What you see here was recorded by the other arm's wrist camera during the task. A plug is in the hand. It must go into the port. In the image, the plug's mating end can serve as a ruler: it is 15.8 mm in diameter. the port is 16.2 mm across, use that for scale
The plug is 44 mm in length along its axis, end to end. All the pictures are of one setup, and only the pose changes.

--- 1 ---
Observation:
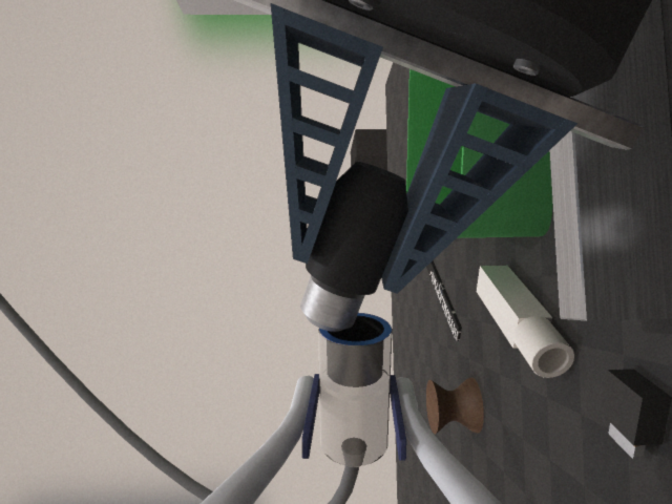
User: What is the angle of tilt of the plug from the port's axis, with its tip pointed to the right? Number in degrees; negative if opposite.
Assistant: -19.4

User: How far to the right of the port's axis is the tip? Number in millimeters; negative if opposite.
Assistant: -8.6

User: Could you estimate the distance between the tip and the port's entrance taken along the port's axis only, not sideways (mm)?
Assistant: 2.0 mm

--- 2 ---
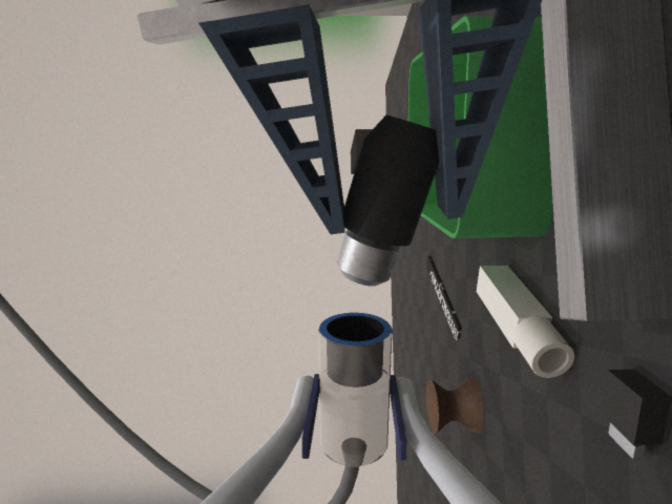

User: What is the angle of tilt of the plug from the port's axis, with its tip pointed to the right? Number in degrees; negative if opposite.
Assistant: -16.2

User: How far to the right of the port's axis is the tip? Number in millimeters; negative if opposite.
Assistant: +1.4

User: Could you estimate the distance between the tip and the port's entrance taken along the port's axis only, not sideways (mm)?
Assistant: 12.8 mm

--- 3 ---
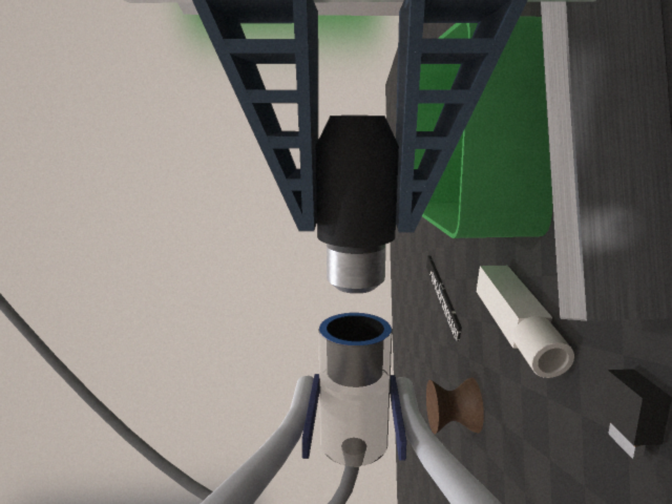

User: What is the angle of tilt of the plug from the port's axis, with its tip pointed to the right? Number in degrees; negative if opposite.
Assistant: 0.0

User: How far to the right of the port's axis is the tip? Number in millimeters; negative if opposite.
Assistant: 0.0

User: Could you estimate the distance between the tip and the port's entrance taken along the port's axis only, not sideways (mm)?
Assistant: 12.7 mm

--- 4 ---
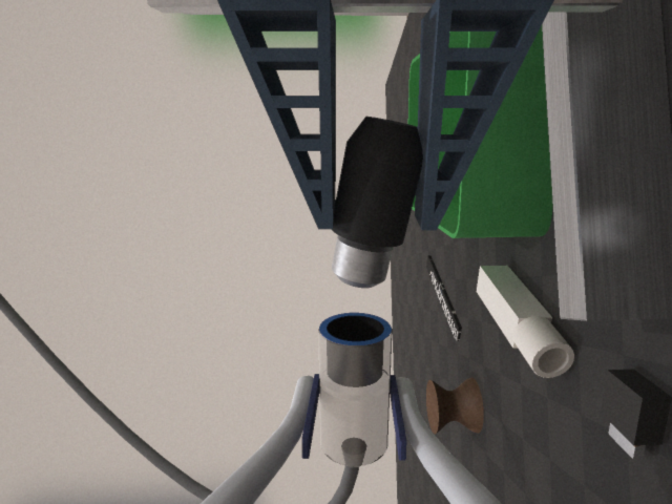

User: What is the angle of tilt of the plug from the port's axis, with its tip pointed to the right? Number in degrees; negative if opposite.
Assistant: -10.8

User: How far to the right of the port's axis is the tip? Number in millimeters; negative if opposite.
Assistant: +0.4

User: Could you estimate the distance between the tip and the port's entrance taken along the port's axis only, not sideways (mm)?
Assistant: 12.0 mm

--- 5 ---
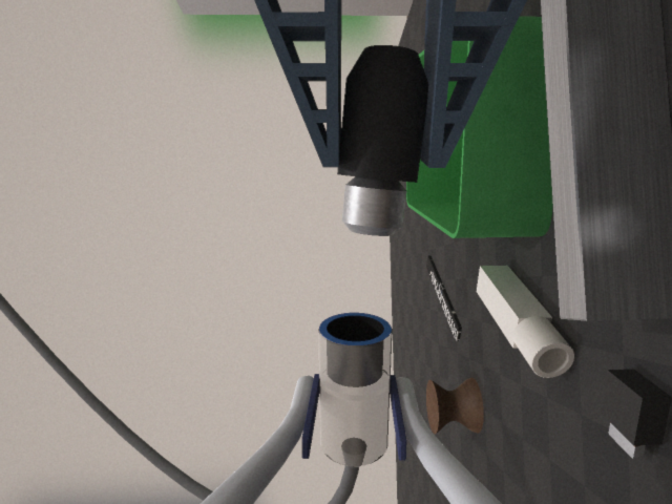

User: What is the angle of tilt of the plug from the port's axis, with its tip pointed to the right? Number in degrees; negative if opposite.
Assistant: -5.2

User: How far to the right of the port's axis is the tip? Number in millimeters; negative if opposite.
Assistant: +3.9

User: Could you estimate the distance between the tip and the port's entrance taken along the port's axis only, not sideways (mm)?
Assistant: 27.8 mm

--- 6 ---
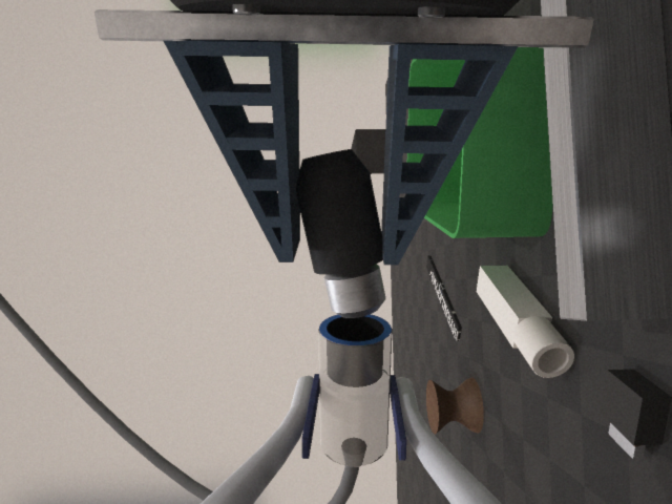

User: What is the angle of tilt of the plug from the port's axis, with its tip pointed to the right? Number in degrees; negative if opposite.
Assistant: +12.1

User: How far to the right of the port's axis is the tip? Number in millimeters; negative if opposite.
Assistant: +1.3

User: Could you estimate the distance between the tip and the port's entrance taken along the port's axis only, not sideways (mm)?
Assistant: 4.1 mm

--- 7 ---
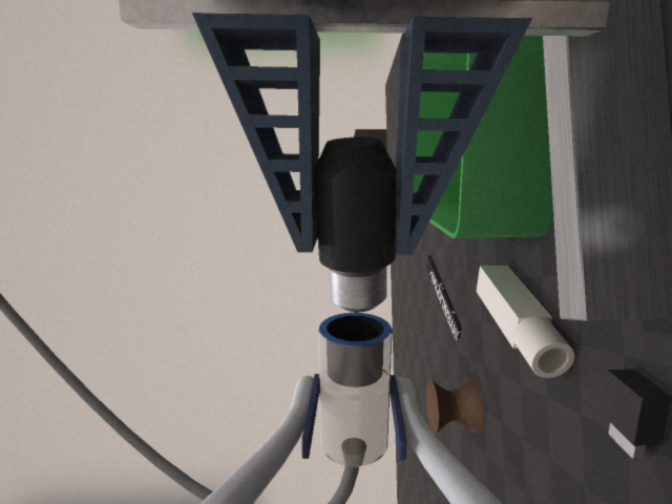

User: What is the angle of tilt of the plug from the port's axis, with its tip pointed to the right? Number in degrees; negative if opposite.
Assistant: +2.3

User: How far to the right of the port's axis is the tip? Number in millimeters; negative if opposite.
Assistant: +0.9

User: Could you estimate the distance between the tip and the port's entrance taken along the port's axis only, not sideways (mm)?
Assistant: 7.1 mm

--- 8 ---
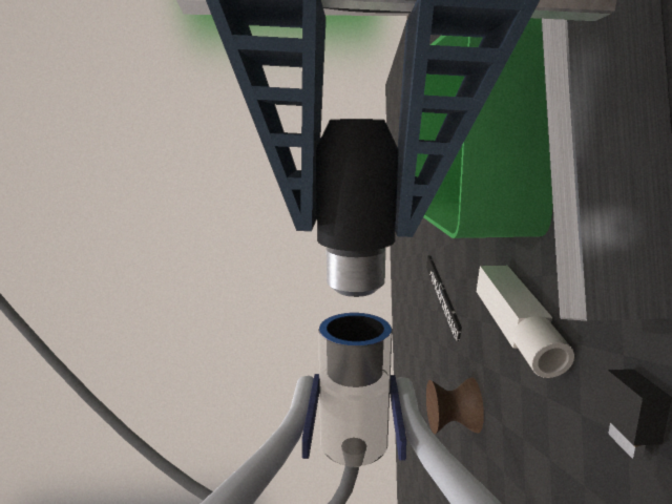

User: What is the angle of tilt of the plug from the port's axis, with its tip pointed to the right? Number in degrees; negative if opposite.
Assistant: +0.1

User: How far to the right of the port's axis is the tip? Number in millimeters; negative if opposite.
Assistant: 0.0

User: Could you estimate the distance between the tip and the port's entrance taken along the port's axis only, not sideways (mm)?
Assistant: 11.8 mm
